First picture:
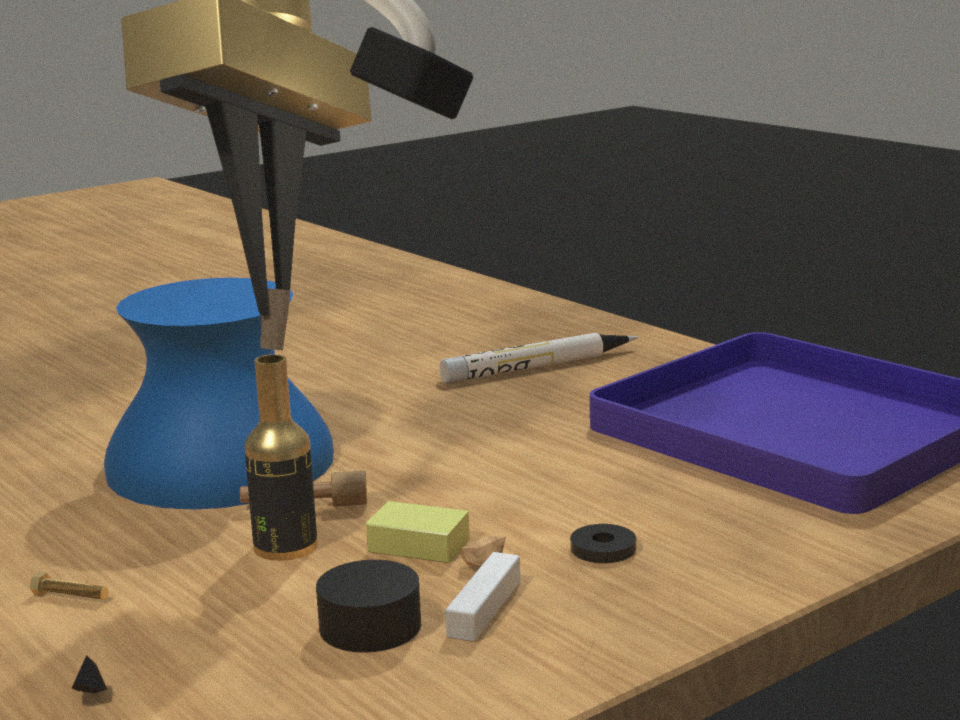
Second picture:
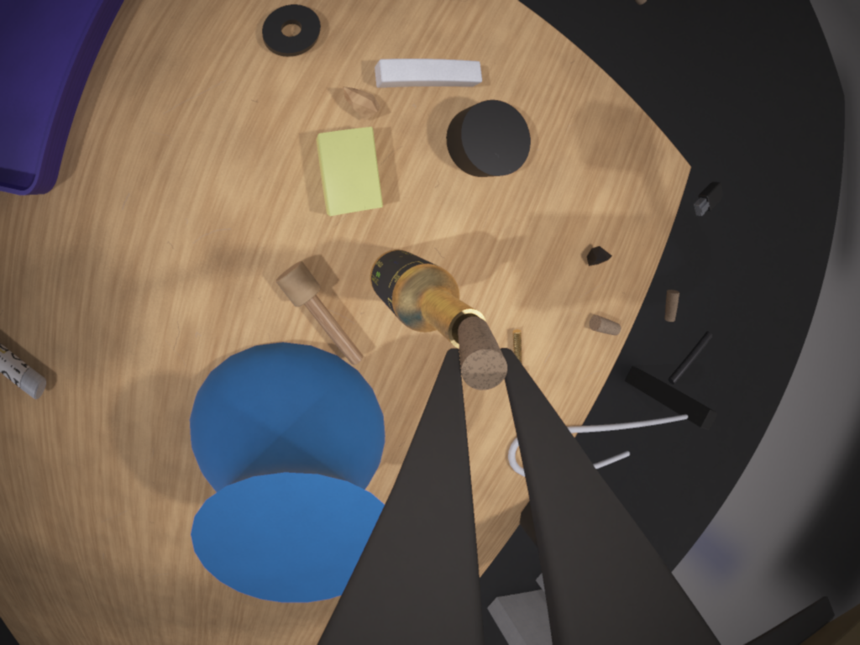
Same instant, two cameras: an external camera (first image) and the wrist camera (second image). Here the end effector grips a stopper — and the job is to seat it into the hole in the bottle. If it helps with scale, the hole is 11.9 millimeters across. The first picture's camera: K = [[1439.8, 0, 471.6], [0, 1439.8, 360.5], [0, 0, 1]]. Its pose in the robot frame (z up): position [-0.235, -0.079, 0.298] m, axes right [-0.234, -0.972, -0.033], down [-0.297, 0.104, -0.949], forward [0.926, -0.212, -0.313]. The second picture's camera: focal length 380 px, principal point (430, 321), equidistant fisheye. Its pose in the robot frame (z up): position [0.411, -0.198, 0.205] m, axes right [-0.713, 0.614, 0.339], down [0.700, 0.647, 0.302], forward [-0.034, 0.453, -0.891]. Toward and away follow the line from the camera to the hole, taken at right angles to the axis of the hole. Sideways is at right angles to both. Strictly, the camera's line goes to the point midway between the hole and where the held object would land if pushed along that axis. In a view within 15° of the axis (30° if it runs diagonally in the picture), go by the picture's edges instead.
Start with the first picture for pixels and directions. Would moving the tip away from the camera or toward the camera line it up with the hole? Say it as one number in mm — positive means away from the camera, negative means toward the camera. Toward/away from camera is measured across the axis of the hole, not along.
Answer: 0.6
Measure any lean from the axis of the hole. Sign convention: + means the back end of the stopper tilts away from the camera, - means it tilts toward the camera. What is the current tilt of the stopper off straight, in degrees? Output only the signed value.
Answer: +17.4
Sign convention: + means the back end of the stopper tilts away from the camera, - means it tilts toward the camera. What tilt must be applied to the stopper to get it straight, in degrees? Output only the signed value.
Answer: -17.4
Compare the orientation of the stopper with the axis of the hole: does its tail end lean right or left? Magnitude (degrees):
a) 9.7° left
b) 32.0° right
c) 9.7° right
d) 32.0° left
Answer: c
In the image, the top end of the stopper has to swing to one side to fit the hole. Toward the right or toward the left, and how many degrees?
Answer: Toward the left, 9.7°
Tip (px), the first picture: (271, 349)
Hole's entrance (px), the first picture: (270, 359)
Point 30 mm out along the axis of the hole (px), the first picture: (265, 296)
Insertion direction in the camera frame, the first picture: [0.03, 0.95, 0.31]
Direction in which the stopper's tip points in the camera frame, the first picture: [-0.09, 1.00, -0.01]
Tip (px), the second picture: (473, 331)
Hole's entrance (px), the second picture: (467, 329)
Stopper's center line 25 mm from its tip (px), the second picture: (483, 366)
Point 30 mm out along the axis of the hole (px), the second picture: (513, 364)
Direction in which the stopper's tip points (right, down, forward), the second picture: [0.00, -0.36, 0.93]
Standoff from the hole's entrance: 4.8 mm
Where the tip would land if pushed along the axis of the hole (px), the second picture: (467, 326)
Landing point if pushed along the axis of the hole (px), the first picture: (272, 359)
